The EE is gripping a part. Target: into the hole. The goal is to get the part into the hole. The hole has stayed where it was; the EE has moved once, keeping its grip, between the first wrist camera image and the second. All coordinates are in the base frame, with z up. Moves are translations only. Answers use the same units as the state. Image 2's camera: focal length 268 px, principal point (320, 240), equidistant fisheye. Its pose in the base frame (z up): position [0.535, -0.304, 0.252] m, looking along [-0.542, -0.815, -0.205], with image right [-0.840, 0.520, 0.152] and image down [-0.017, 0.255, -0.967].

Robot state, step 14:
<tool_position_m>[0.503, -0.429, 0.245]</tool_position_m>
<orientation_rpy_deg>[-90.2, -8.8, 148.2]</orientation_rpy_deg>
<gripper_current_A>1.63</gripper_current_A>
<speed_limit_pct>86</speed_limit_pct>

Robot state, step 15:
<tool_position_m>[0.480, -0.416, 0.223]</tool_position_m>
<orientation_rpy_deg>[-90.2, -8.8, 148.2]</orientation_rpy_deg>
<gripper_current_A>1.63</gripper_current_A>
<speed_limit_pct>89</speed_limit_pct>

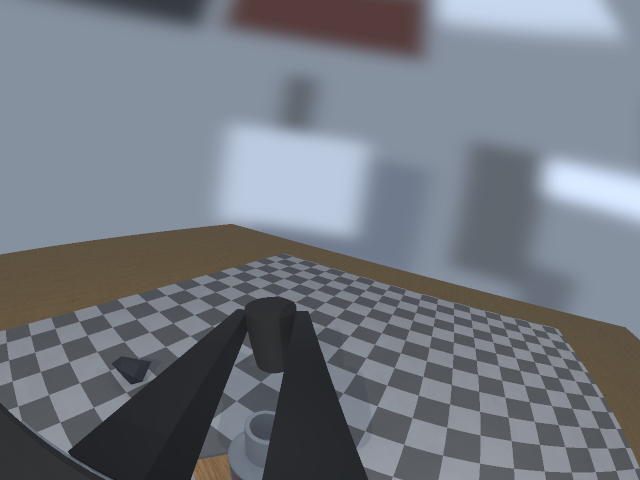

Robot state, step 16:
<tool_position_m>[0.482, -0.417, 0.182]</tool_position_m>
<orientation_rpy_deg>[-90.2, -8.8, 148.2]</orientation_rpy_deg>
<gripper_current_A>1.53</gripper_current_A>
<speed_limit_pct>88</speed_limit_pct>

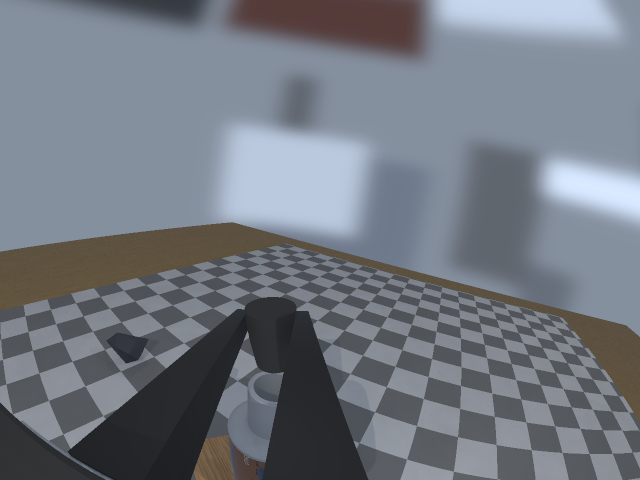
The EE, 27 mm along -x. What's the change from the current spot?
[-0.027, 0.000, 0.000]
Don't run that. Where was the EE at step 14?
[0.503, -0.429, 0.245]
